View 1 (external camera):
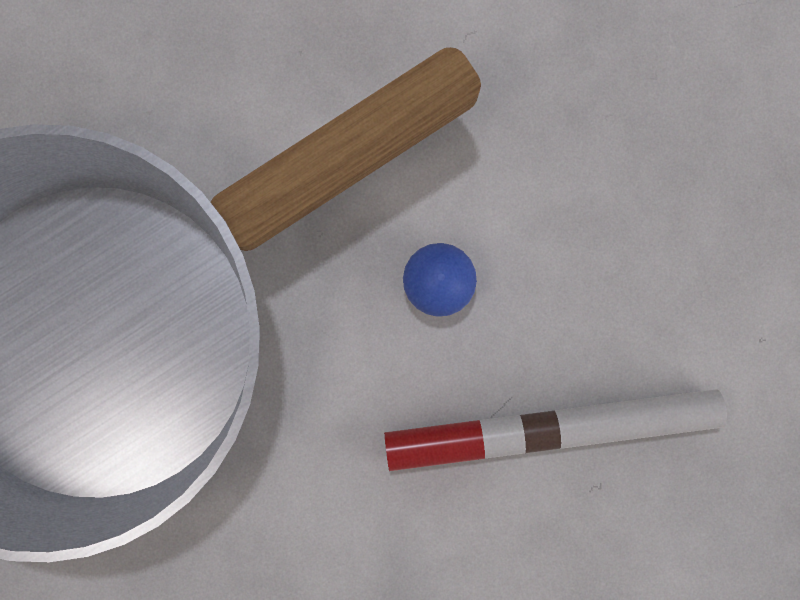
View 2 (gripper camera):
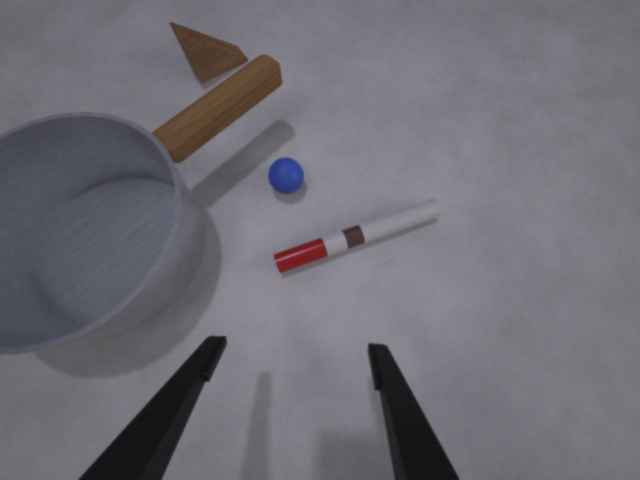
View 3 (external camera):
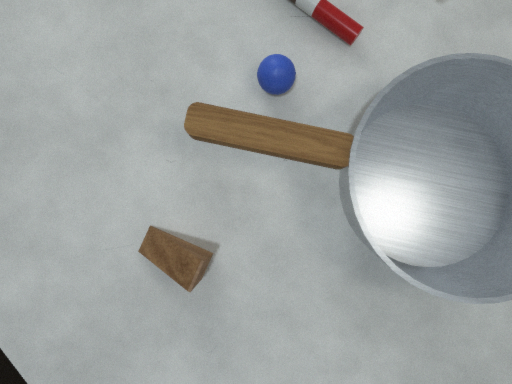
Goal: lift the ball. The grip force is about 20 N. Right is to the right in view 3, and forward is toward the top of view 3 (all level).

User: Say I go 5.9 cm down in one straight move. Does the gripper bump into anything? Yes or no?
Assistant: No
